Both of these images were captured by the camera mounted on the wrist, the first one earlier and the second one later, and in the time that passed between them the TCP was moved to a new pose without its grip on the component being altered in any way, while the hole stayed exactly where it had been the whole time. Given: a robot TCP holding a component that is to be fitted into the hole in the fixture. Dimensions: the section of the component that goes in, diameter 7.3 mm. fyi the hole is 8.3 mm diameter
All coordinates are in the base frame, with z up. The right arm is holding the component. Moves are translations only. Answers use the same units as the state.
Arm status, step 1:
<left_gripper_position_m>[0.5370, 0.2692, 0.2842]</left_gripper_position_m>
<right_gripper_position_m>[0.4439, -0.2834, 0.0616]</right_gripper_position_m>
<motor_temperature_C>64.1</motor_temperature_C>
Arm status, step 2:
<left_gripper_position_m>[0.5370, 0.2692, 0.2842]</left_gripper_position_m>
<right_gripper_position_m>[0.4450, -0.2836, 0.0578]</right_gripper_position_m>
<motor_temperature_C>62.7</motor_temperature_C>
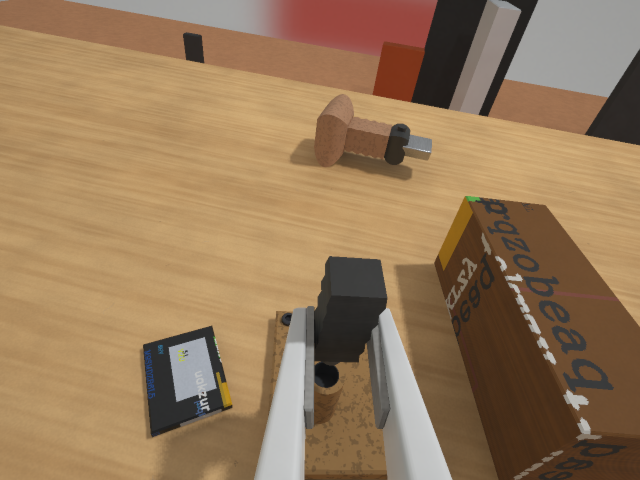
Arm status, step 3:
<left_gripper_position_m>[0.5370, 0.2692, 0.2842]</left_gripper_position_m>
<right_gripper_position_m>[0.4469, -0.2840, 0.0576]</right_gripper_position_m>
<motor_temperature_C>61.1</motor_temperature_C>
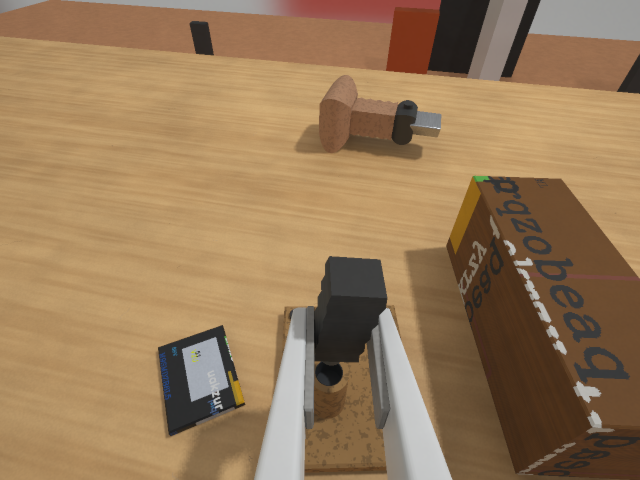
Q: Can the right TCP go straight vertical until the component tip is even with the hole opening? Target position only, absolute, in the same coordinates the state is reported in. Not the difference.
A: [0.4469, -0.2840, 0.0455]
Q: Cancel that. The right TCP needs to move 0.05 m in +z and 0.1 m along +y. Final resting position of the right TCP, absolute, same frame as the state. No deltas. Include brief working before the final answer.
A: Now at [0.4469, -0.2840, 0.0576]
Move by [0.0000, 0.1000, 0.0500]
x: 0.4469 + 0.0000 = 0.4469
y: -0.2840 + 0.1000 = -0.1840
z: 0.0576 + 0.0500 = 0.1076
Answer: [0.4469, -0.1840, 0.1076]
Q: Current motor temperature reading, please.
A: 61.1 C
